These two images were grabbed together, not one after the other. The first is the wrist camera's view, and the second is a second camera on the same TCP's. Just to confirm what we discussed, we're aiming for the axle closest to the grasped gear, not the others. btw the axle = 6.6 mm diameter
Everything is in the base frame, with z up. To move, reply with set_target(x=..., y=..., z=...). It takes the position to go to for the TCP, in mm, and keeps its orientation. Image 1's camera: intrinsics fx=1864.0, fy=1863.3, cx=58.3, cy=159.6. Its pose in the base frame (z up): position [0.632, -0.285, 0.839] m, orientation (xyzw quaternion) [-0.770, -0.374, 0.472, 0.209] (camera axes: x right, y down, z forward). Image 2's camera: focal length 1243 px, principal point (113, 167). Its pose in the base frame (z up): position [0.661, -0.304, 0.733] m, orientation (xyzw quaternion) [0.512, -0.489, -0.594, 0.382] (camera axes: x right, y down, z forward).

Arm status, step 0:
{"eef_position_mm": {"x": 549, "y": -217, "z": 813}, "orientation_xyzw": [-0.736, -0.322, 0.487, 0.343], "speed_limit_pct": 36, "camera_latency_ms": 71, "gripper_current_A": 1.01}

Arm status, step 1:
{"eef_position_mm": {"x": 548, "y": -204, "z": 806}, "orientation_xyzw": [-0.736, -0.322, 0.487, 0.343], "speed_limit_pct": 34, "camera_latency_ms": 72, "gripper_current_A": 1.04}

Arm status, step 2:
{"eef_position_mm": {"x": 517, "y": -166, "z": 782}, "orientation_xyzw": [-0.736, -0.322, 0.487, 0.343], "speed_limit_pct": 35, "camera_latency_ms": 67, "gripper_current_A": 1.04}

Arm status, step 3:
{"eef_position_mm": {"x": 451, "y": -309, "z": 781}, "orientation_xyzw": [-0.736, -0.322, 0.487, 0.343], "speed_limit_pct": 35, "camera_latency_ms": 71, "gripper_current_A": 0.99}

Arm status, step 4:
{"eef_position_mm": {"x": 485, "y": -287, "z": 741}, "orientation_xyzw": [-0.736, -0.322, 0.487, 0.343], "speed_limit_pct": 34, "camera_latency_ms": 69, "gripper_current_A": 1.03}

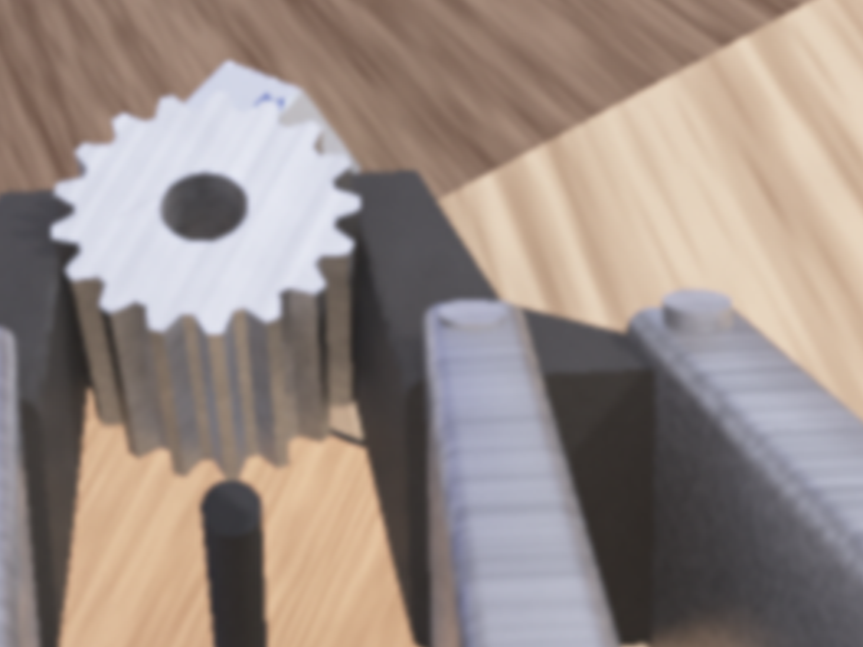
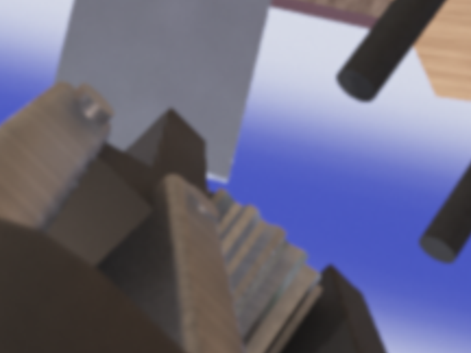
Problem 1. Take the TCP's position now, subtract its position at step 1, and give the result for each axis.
{"x": -63, "y": -83, "z": -65}
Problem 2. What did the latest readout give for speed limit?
34%
